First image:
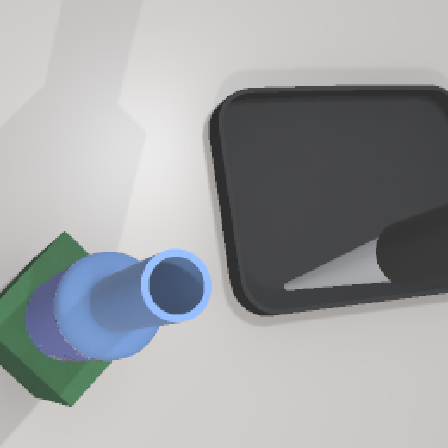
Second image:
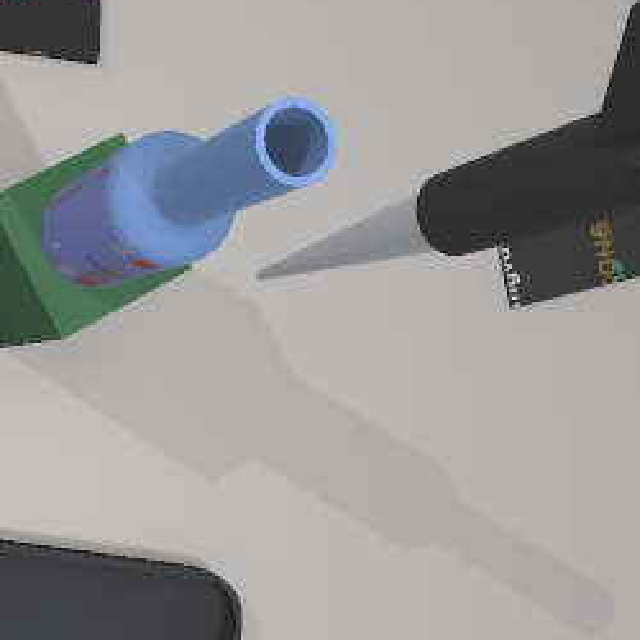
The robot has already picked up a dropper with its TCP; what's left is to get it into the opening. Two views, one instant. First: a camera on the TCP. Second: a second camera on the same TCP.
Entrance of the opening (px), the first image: (176, 285)
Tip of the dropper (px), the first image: (287, 286)
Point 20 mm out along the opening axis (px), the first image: (206, 276)
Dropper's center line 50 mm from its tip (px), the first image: (389, 257)
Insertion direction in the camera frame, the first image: [-0.28, 0.00, 0.96]
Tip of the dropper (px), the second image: (259, 275)
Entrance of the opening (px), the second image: (296, 141)
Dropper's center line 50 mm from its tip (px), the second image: (426, 222)
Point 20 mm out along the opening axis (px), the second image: (351, 116)
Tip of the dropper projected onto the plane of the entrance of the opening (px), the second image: (256, 276)
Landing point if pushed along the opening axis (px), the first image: (285, 287)

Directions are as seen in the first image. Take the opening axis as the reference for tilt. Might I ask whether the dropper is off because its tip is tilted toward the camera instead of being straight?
No

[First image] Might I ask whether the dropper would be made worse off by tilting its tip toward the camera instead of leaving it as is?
No

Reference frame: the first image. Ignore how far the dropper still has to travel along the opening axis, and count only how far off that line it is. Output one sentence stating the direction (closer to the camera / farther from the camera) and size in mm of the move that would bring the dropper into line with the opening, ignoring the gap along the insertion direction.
Move it 24.2 mm closer to the camera.

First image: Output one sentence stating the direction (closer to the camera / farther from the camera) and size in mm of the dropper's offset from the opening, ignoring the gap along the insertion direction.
The dropper is 24.2 mm farther from the camera.

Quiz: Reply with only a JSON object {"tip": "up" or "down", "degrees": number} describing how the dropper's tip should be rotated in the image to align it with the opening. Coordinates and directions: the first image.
{"tip": "up", "degrees": 2}

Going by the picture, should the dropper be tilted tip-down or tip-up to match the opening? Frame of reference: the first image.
tip-up

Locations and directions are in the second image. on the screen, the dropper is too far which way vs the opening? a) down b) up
a

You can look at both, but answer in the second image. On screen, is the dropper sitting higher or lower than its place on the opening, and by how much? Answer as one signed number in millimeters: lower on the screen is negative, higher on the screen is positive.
-19.7 mm
